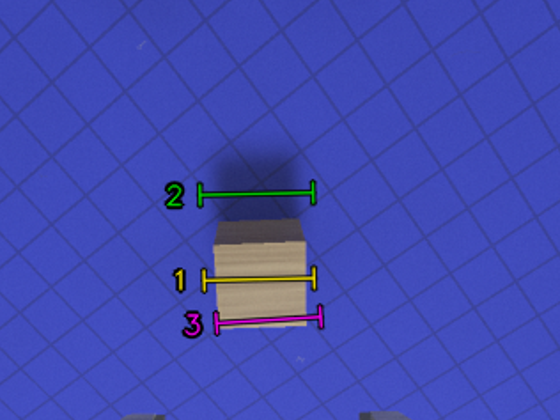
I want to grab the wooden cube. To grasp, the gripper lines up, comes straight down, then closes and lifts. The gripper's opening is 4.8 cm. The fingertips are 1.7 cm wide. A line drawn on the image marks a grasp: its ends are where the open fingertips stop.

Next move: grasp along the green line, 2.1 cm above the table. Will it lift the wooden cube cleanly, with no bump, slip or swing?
No
